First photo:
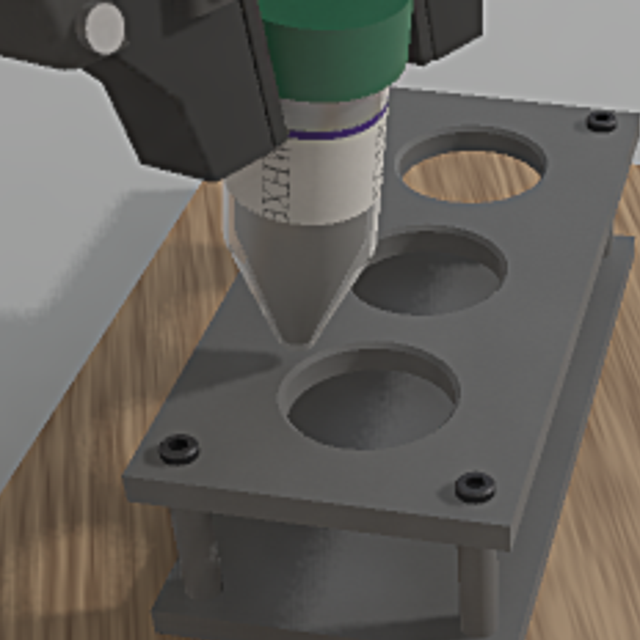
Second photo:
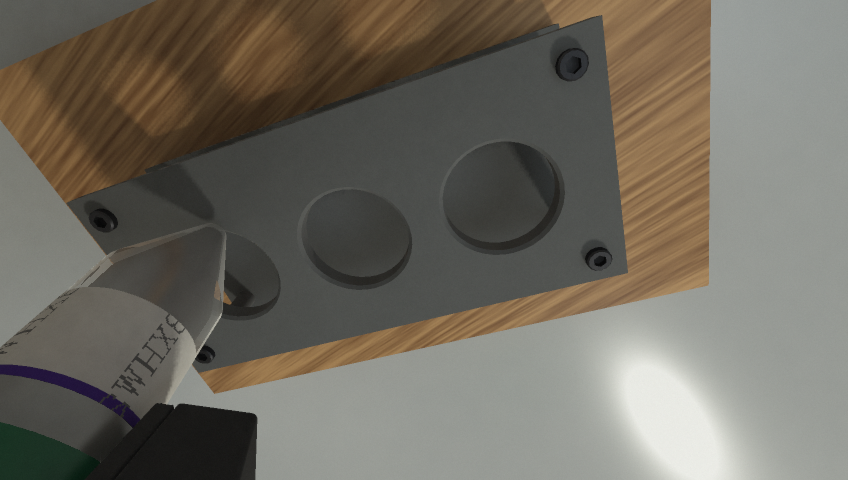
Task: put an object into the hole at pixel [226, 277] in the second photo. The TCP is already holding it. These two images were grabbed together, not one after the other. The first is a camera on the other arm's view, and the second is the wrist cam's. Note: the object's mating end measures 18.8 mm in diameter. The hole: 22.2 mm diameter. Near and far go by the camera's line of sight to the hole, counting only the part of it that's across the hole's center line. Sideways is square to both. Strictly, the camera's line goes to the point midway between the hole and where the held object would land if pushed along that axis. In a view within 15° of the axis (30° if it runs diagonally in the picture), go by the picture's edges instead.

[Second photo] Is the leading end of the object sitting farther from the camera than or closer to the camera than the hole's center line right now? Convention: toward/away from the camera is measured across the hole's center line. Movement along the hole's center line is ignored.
Closer
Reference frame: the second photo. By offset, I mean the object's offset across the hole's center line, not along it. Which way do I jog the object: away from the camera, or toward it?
away
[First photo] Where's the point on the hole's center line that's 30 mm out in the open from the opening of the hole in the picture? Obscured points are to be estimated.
(352, 187)
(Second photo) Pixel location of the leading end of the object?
(214, 232)
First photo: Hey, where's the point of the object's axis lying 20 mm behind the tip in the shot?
(300, 213)
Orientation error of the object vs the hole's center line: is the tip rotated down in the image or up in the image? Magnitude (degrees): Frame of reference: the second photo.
6° up
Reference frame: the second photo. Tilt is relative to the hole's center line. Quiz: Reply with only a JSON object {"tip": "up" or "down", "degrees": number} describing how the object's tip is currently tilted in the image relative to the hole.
{"tip": "up", "degrees": 6}
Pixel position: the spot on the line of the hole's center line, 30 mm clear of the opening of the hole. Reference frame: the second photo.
(125, 389)
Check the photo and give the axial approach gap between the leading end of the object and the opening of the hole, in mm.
3.0
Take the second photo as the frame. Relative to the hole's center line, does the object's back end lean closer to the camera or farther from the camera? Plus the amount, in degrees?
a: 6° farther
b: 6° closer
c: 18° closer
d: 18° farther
a
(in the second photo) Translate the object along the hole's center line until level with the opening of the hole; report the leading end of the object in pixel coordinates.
(221, 226)
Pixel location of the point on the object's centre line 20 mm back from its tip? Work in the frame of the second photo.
(150, 308)
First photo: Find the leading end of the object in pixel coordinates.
(295, 339)
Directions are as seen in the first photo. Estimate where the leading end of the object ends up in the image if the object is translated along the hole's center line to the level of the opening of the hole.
(298, 358)
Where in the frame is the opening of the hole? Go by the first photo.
(369, 393)
